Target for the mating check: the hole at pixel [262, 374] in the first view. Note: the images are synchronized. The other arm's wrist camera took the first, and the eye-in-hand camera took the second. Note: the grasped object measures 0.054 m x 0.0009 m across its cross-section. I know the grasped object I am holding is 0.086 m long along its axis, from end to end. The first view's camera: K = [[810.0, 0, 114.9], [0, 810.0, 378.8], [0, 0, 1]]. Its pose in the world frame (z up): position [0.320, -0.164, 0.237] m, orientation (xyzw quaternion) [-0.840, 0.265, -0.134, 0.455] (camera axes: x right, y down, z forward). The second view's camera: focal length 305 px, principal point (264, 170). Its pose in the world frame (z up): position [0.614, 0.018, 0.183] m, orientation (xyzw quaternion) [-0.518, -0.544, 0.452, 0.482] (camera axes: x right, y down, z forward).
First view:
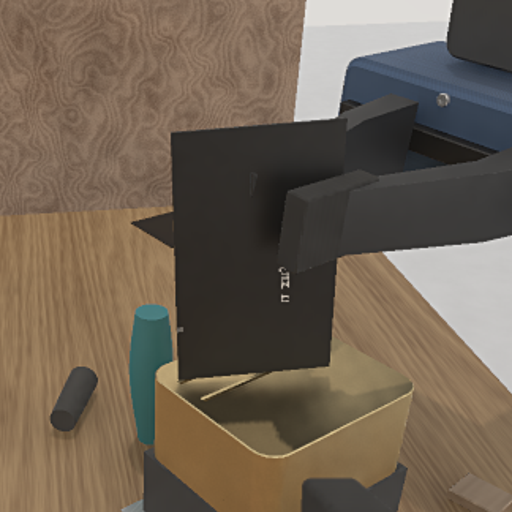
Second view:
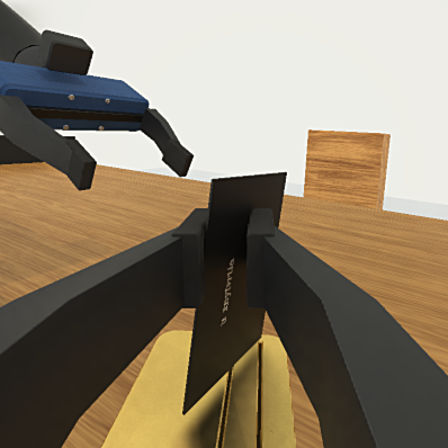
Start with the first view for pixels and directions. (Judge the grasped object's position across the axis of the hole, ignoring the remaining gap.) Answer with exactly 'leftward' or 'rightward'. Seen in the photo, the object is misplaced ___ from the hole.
leftward
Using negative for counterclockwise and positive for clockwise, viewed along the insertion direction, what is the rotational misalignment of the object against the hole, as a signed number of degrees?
+30°
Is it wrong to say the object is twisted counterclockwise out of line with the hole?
Yes
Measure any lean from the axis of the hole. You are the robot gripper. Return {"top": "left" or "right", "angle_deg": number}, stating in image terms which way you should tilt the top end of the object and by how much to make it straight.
{"top": "right", "angle_deg": 4}
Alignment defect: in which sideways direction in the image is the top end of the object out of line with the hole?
Left
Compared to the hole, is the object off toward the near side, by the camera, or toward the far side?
Toward the near side, 3.9 mm.
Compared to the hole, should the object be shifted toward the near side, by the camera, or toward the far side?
Toward the far side, 3.9 mm.
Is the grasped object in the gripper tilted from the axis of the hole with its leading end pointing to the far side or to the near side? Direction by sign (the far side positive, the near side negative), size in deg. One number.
-4
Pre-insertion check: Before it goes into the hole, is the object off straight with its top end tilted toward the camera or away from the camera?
Its top end is tilted 4° away from the camera.
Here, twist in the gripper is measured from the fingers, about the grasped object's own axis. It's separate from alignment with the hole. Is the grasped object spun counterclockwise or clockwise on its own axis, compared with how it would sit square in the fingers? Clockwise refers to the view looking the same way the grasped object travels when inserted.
clockwise
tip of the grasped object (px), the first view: (253, 373)
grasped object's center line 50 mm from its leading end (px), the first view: (256, 238)
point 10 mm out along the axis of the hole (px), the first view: (264, 350)
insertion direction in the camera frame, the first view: [0.02, 0.83, 0.55]
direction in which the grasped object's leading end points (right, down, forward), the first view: [0.07, 0.87, 0.49]
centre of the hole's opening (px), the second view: (228, 384)
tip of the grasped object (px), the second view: (228, 369)
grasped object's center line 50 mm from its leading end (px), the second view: (244, 260)
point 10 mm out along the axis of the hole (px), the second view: (229, 362)
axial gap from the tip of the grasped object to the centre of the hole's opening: 2.5 mm
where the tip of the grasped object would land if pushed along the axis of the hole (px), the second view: (228, 374)
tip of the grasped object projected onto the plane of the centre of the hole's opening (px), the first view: (253, 379)
